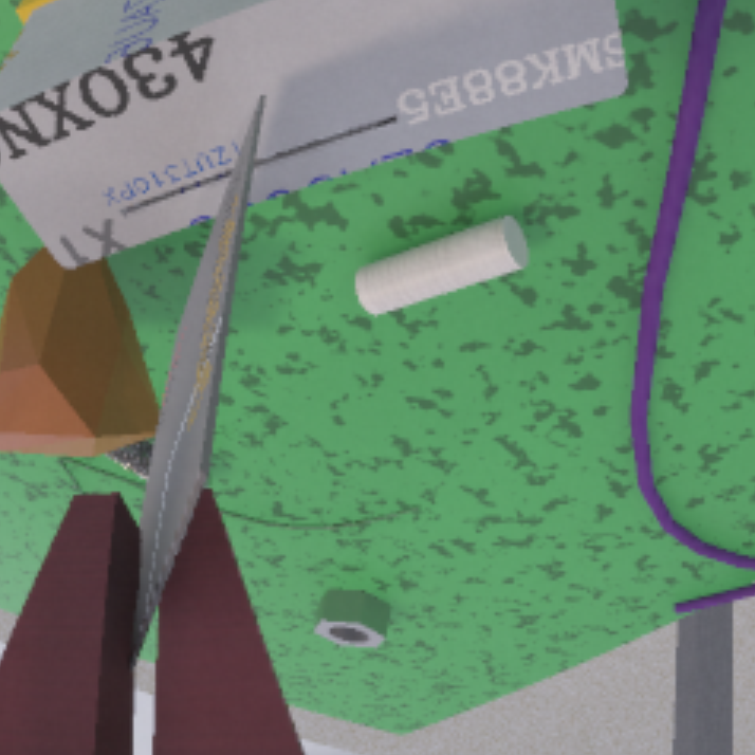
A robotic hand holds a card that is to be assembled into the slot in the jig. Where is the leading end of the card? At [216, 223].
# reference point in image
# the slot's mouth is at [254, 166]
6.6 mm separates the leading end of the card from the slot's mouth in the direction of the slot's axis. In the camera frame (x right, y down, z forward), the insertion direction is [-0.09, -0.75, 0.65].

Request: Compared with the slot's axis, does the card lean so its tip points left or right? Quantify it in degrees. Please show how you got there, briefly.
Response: Tip at [216, 223]
50 mm back along its center line: [180, 407]
If it were straight, that would be at [204, 438]
The difference has a component of 22.8 px left
At about 7.02 px/mm, that's 22.8 / 7.02 = 3.2 mm
Its tail end leans asin(3.2 / 50) = 4° that way, so its tip points right
=> Right, 4°
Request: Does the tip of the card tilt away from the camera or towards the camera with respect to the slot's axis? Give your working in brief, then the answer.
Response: If it were straight, the card would be seen about 38° from end-on
It's seen about 31° from end-on
Its tail end leans 38 - 31 = 7° towards the camera, so its tip points away from the camera
=> Away
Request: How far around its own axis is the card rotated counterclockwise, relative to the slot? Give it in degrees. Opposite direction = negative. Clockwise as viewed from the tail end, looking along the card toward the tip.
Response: 49
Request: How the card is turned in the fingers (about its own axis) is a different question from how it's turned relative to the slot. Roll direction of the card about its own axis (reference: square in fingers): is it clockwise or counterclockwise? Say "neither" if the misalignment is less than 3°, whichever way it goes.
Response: Clockwise
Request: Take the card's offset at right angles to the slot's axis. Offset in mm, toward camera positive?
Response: -8.5 mm
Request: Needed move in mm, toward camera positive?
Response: 8.5 mm
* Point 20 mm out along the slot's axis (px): [253, 233]
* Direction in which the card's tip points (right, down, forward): [-0.05, -0.66, 0.75]
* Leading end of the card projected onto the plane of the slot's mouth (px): [218, 202]
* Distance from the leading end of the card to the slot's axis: 10.7 mm
